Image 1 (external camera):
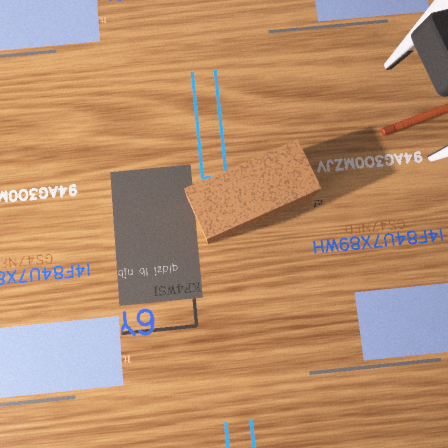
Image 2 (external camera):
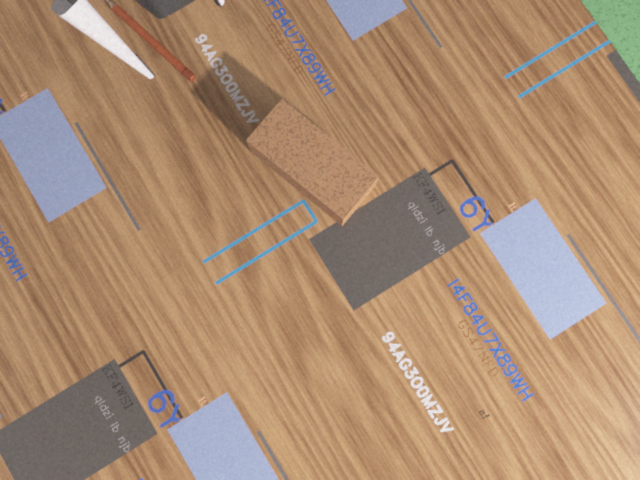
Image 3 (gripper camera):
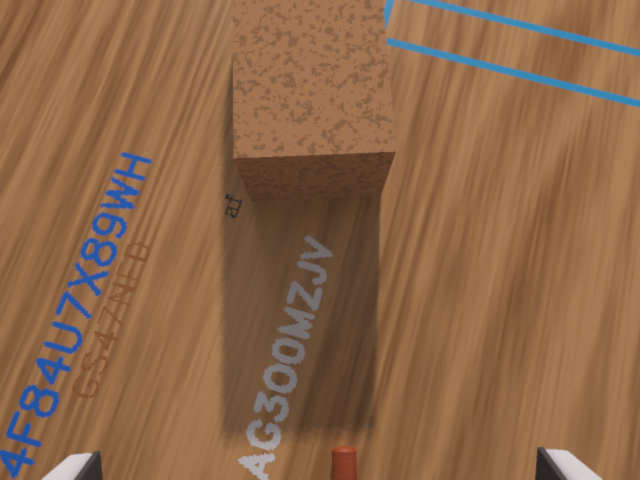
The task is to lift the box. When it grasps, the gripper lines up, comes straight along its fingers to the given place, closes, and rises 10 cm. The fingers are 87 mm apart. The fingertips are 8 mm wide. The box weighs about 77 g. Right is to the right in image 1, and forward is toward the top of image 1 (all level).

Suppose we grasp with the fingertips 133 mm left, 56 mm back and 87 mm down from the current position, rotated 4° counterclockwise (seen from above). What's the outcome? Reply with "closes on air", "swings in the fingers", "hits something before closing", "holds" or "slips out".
holds
